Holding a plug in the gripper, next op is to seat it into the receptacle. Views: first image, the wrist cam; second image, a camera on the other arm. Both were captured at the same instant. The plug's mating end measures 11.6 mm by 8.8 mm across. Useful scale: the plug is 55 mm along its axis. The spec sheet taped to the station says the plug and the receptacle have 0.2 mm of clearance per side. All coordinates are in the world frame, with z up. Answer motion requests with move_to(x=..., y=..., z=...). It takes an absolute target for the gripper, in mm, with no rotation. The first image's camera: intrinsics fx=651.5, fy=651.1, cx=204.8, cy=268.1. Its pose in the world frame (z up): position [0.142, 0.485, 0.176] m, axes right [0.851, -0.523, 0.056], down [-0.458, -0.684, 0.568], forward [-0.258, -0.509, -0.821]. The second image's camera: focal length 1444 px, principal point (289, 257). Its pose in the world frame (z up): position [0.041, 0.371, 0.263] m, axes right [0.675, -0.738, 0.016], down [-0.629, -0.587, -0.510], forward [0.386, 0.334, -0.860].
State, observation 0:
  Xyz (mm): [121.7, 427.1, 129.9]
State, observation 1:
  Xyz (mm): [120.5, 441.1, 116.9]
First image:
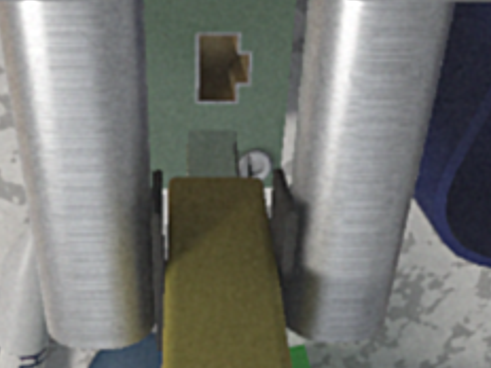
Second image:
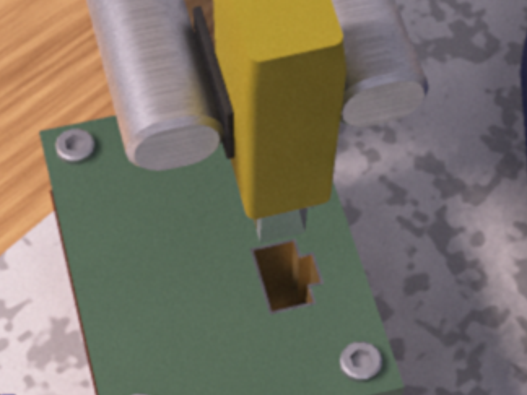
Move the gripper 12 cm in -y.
move_to(x=120.5, y=321.1, z=116.9)

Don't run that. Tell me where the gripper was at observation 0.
[121.7, 427.1, 129.9]

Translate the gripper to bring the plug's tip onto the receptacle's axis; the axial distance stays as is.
move_to(x=125.5, y=443.1, z=116.9)
